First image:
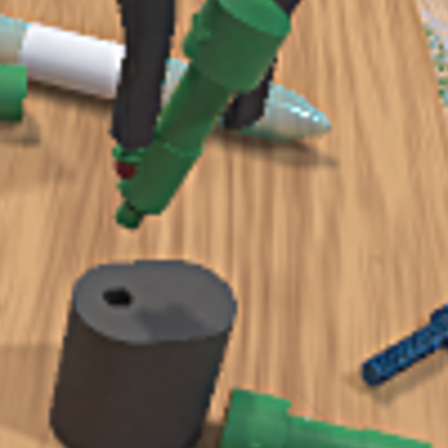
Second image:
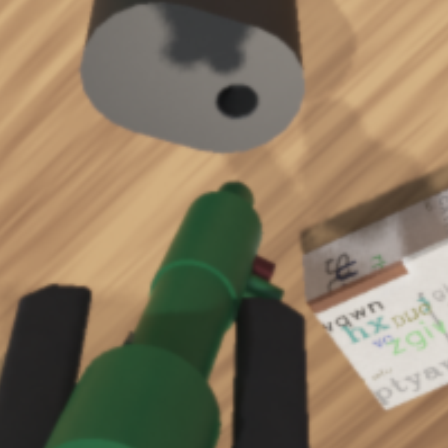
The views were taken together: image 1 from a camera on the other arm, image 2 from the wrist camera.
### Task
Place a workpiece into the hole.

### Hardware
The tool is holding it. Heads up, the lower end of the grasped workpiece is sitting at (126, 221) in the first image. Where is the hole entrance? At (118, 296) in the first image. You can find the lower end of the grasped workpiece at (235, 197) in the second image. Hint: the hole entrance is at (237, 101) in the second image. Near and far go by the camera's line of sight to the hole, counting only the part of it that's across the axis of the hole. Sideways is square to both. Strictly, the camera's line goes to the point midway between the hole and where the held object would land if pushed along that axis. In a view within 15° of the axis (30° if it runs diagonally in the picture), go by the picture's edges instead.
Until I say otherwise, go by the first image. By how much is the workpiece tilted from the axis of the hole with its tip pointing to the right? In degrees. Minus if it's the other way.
-17.4
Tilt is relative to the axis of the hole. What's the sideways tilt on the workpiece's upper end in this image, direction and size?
Right, 17.4°
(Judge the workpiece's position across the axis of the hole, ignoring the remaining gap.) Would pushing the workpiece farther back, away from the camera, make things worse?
Yes
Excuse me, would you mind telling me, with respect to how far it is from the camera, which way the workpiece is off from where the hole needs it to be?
Too far from the camera
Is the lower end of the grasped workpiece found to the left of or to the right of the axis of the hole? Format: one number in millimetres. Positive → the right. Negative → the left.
-1
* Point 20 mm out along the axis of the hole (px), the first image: (136, 206)
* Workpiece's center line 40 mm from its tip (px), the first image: (236, 35)
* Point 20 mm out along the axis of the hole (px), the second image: (238, 213)
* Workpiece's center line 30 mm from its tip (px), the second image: (162, 376)
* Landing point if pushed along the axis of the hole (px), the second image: (235, 113)
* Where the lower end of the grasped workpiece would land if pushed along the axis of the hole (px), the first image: (112, 289)
